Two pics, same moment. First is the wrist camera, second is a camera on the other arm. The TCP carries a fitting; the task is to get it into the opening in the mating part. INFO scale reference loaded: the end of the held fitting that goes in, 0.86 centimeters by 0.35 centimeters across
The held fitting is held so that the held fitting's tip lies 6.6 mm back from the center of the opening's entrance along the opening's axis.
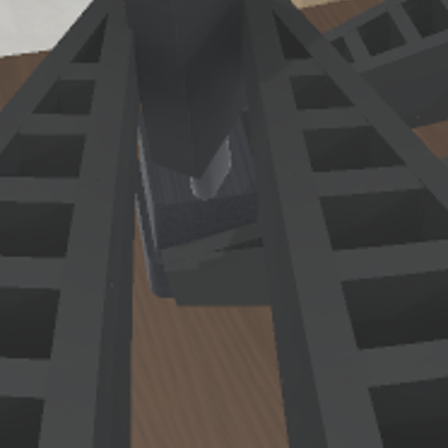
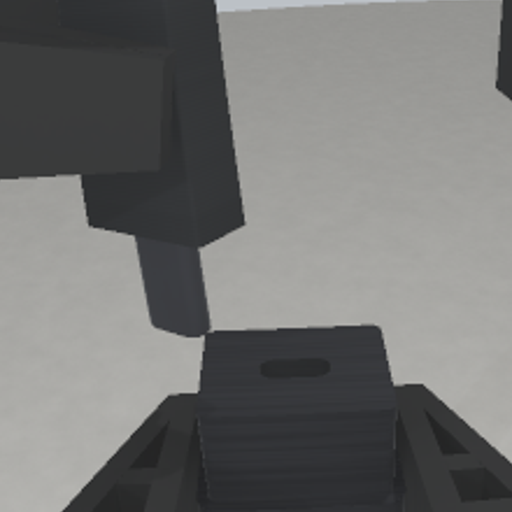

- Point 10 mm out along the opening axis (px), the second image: (291, 296)
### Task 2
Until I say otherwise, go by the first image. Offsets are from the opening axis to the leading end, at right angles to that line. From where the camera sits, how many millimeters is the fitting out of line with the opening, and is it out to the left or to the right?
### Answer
2 mm, to the right
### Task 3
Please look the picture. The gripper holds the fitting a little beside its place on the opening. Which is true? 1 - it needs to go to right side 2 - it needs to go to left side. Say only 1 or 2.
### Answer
2
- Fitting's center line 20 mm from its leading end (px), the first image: (199, 89)
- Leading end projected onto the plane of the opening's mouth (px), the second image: (186, 372)
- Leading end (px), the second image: (180, 326)
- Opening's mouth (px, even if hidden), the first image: (196, 149)
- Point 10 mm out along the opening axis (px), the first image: (196, 105)
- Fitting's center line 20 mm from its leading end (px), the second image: (153, 160)
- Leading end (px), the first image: (212, 179)
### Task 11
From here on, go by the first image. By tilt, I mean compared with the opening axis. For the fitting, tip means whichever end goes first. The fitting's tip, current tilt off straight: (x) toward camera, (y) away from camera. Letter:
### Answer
y
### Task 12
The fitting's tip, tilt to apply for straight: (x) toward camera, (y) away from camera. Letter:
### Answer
x
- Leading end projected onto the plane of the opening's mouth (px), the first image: (212, 206)
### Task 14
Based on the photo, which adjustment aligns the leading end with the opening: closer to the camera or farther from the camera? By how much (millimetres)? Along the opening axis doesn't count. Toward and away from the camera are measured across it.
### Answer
13 mm farther
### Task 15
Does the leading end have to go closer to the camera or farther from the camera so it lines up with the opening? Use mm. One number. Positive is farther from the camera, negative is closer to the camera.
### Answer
+13
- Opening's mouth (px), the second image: (294, 368)
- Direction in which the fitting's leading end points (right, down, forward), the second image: [0.06, 0.93, 0.36]
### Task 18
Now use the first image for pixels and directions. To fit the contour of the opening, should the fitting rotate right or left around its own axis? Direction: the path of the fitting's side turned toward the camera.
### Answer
Right
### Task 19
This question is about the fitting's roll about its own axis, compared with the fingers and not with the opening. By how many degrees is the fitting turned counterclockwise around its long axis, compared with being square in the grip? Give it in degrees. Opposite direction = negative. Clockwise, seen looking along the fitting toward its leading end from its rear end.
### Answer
-29
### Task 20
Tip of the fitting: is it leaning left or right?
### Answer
Right.
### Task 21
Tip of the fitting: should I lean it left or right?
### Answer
Left.
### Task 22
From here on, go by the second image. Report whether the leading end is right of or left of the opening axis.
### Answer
Left
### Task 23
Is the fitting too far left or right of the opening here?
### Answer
left
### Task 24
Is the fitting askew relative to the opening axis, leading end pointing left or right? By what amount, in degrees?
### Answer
3 degrees right
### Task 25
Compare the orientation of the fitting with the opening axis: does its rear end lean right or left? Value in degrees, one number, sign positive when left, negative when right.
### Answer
+3
